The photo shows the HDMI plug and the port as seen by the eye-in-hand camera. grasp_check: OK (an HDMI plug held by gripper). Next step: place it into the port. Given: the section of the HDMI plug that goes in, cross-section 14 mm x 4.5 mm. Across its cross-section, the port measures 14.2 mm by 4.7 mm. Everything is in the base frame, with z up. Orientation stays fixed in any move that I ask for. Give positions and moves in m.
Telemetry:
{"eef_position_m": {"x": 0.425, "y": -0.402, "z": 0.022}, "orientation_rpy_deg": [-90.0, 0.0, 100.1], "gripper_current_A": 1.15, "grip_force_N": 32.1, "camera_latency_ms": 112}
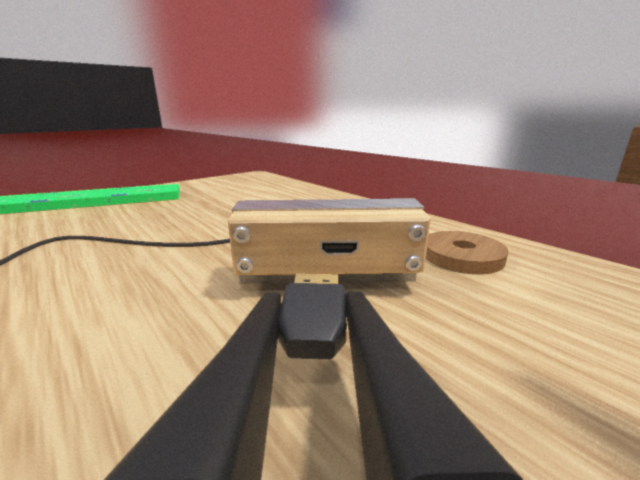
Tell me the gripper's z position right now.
0.022
